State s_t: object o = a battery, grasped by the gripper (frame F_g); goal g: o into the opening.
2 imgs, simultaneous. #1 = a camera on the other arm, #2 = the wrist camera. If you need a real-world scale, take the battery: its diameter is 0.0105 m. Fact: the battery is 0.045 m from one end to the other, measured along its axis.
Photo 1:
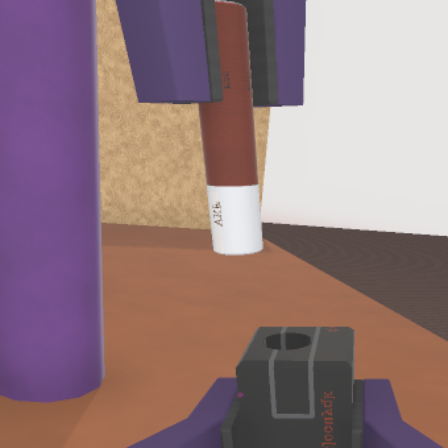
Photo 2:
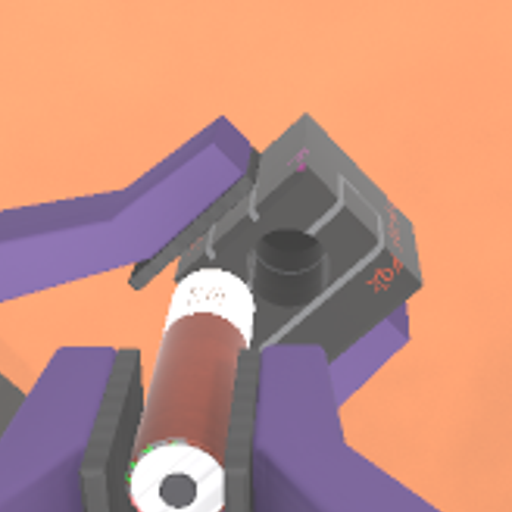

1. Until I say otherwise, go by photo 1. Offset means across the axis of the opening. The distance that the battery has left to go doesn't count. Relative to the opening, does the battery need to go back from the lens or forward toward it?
Back from the lens, 2 mm.
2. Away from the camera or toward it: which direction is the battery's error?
Toward the camera.
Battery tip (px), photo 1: (238,250)
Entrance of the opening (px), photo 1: (287,341)
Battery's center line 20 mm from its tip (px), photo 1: (229,149)
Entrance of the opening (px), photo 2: (288,268)
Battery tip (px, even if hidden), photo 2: (212,306)
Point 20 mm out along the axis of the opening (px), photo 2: (284,326)
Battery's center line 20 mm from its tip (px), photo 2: (199,376)
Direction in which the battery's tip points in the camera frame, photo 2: [0.00, -0.45, 0.89]
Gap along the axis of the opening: 22 mm
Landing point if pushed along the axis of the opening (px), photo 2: (224,244)
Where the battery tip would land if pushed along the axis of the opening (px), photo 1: (247,346)
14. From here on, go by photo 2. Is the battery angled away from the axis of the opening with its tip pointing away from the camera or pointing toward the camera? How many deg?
0°
